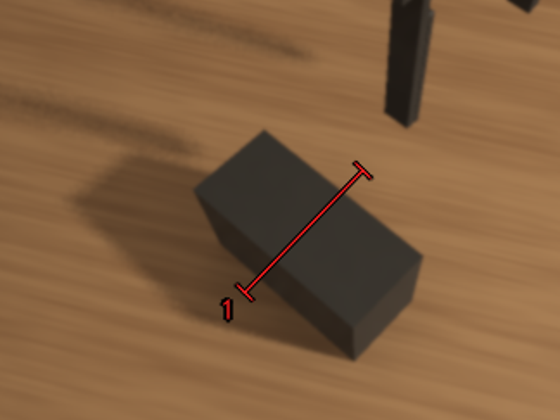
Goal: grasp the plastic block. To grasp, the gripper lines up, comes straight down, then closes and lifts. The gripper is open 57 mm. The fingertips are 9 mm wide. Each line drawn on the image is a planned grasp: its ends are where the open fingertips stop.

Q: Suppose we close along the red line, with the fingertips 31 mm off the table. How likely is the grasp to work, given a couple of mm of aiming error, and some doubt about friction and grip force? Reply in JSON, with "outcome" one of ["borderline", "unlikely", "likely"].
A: {"outcome": "likely"}
